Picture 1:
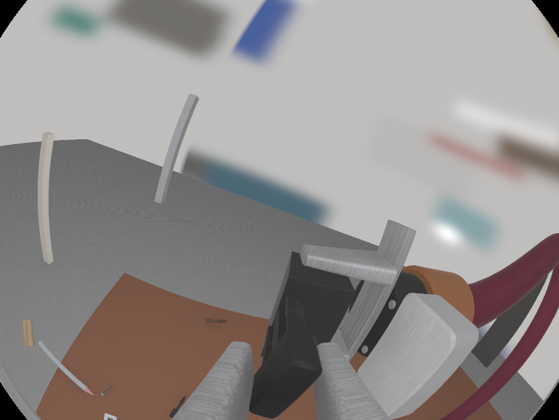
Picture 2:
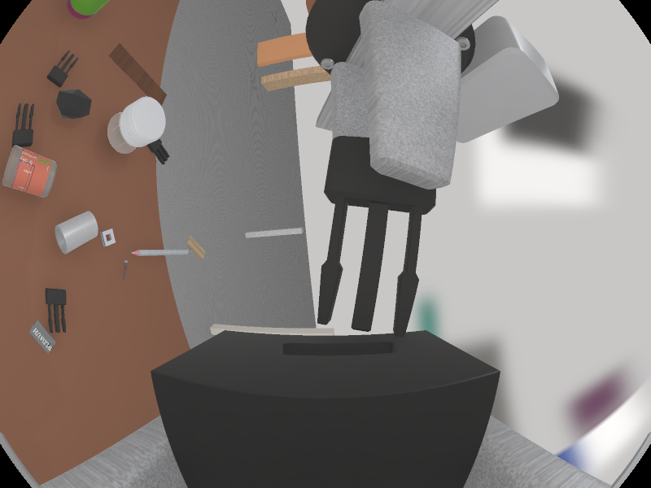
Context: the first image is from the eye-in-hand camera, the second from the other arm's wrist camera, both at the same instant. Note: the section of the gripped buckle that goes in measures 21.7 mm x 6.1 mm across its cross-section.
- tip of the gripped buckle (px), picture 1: (283, 315)
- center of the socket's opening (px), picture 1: (296, 324)
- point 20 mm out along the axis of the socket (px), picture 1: (294, 356)
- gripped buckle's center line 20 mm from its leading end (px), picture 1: (283, 342)
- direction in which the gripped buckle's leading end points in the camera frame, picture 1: [0.03, 0.00, 1.00]
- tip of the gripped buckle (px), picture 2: (361, 327)
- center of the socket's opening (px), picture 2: (339, 349)
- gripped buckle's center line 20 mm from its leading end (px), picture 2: (374, 241)
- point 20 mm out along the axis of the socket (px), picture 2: (339, 248)
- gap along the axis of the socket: 2.5 mm
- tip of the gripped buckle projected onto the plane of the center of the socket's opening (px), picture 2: (361, 338)
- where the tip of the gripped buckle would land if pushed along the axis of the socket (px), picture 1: (284, 311)

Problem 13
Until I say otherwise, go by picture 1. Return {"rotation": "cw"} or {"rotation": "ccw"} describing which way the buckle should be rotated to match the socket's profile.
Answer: {"rotation": "ccw"}

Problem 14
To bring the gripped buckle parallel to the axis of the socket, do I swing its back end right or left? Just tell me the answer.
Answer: left

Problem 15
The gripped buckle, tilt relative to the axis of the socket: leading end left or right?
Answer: left

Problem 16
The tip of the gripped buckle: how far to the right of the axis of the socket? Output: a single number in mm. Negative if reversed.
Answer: -6.1

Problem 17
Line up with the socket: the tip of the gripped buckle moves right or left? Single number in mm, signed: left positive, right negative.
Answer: -6.1

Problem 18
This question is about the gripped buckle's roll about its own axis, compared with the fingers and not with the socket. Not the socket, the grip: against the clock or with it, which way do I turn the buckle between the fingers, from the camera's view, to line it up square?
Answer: against

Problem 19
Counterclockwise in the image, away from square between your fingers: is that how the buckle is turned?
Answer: No

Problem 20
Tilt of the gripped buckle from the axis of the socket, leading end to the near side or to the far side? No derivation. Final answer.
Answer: far side

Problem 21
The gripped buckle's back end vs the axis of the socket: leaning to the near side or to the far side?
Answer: near side

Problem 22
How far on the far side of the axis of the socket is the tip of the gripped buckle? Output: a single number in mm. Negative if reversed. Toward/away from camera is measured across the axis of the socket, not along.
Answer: -6.9

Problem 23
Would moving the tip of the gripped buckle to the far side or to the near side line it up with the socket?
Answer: far side

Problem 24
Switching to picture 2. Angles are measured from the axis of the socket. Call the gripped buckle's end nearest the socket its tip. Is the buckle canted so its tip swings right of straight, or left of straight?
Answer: Left
